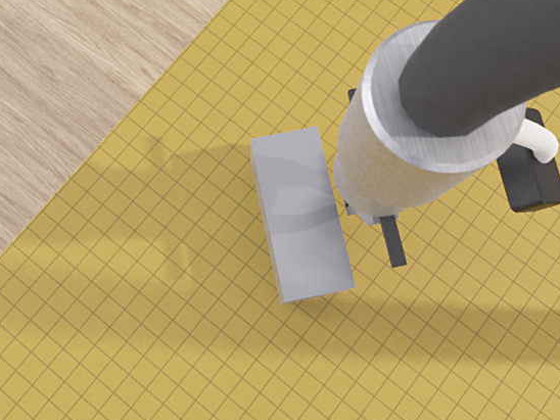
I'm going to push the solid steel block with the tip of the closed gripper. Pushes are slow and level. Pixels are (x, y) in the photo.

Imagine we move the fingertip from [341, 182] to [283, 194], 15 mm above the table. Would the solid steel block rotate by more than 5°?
Yes.
